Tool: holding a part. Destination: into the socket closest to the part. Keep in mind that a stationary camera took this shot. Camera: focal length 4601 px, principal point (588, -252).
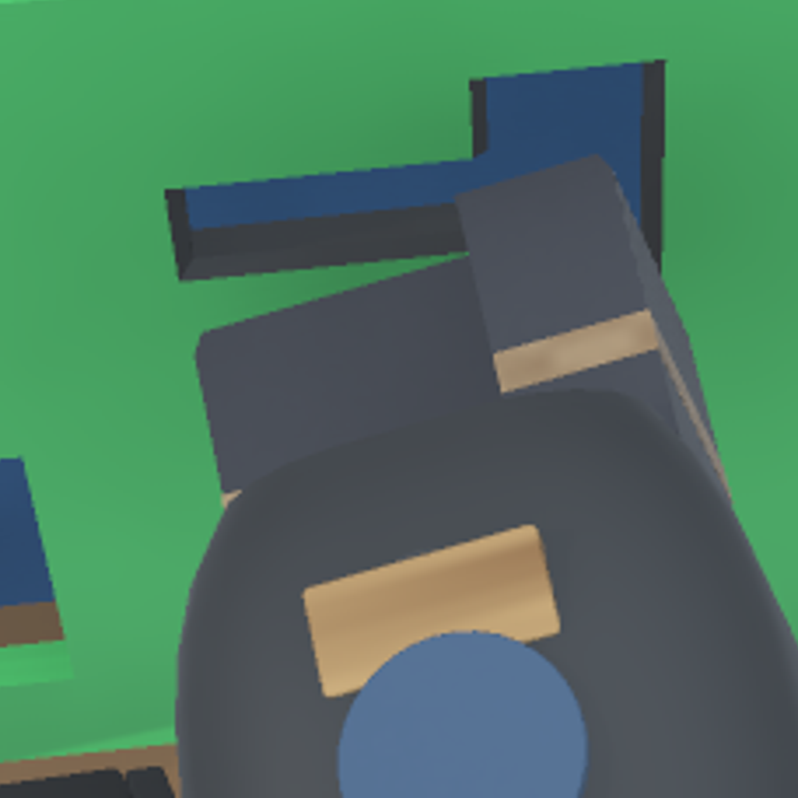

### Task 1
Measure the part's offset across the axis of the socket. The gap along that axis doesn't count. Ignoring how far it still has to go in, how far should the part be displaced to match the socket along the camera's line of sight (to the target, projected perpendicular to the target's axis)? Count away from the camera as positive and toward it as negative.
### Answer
-3.0 mm
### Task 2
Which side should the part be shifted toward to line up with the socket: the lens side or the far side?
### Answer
the lens side
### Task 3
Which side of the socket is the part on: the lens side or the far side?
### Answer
the far side
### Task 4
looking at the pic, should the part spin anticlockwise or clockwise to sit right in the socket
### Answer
clockwise
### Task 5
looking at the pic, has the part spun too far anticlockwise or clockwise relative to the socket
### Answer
anticlockwise
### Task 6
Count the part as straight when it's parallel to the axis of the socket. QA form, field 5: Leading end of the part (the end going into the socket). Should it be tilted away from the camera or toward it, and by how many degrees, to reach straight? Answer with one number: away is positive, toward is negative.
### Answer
5°
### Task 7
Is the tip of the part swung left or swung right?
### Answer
It's swung left.
